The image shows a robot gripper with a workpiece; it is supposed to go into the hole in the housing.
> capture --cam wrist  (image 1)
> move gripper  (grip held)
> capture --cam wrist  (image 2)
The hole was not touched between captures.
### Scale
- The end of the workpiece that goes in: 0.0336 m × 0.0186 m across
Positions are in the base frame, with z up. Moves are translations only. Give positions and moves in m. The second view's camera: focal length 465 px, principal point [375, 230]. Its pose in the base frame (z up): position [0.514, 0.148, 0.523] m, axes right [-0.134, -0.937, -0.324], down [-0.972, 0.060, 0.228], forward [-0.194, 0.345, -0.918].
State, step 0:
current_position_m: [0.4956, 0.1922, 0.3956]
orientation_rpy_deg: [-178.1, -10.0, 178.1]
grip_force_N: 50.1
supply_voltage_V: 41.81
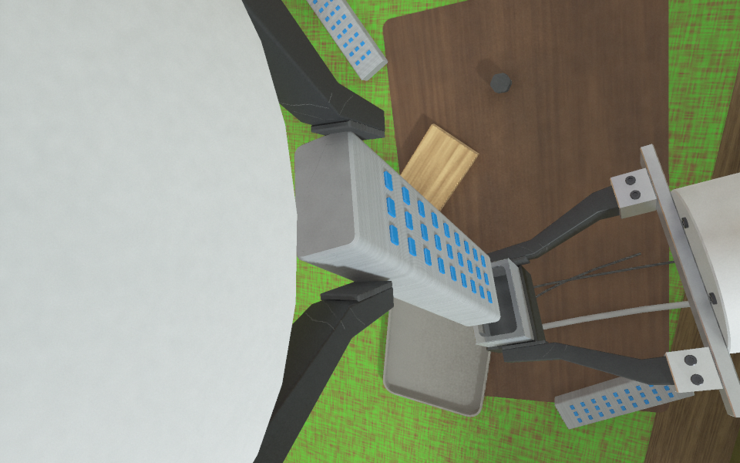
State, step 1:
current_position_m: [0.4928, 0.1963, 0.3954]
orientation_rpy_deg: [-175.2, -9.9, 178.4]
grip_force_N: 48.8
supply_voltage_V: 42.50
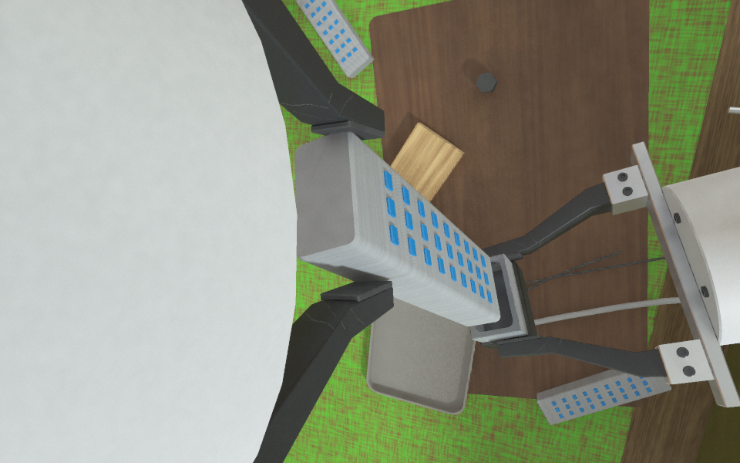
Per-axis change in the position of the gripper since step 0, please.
[-0.0028, 0.0041, -0.0002]
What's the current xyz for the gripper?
[0.4928, 0.1963, 0.3954]
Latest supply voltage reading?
42.50 V
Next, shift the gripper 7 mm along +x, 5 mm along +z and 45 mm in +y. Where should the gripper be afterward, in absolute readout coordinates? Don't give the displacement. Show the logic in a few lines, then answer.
Now at [0.4928, 0.1963, 0.3954]
Move by [0.0070, 0.0450, 0.0050]
x: 0.4928 + 0.0070 = 0.4998
y: 0.1963 + 0.0450 = 0.2413
z: 0.3954 + 0.0050 = 0.4004
=> [0.4998, 0.2413, 0.4004]
